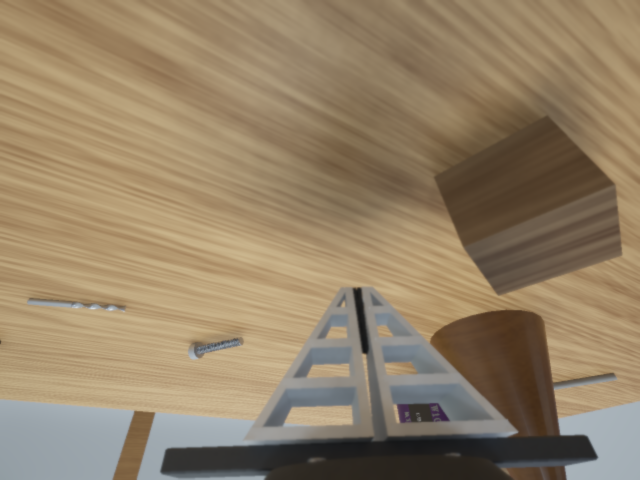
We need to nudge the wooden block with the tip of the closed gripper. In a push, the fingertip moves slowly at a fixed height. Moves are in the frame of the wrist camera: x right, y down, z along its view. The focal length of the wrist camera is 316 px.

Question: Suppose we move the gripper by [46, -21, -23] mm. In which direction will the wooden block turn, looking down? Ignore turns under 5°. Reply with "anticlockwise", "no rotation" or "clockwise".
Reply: clockwise
